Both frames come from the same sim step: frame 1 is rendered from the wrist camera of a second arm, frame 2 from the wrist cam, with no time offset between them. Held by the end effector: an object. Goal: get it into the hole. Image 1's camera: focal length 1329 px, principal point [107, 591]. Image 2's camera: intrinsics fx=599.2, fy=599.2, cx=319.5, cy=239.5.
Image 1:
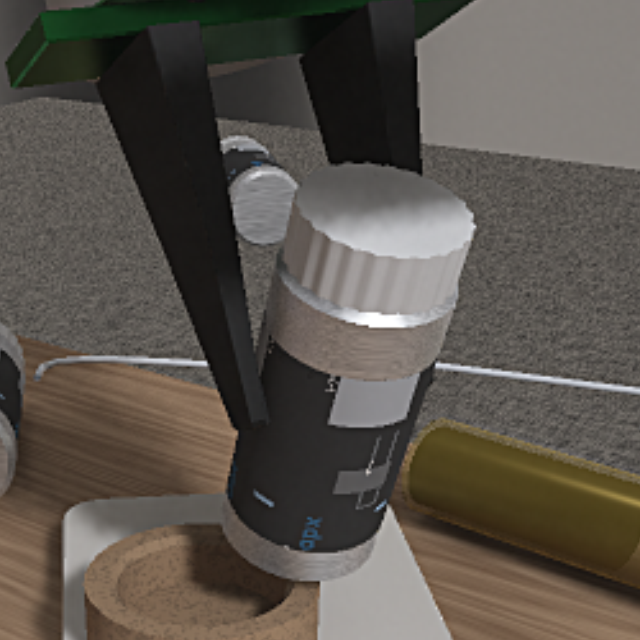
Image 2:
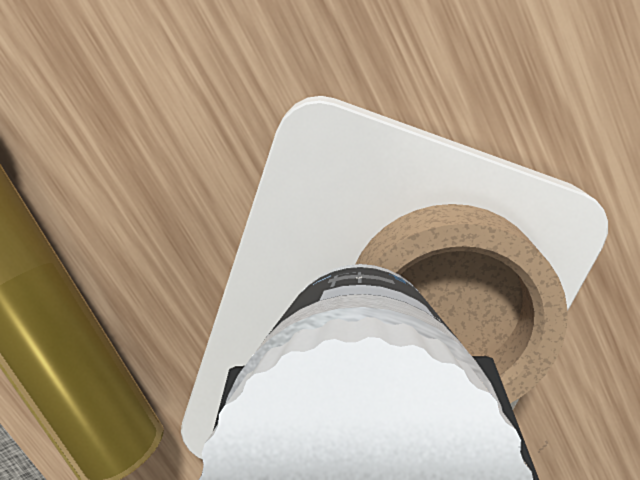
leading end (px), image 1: [296, 531]
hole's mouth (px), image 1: [201, 577]
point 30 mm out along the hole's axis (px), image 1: [200, 457]
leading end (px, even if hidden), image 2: [359, 338]
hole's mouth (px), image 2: [456, 327]
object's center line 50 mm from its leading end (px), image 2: [360, 402]
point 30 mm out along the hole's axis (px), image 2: [483, 398]
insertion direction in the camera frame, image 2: [0.03, -0.34, 0.94]
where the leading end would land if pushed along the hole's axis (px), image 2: [359, 325]
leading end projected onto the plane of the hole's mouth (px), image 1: [295, 555]
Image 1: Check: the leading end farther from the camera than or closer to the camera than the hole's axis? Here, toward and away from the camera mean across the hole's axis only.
farther
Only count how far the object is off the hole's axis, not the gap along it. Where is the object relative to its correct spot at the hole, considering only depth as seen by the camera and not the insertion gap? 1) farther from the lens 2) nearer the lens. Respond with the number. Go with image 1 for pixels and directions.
1
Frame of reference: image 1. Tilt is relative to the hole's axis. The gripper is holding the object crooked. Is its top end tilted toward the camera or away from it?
toward
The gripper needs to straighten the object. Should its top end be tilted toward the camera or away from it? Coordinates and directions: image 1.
away
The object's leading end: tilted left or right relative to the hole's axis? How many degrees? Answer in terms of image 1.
left, 9.3 deg
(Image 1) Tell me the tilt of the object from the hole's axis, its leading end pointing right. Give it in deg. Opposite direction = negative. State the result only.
-9.3
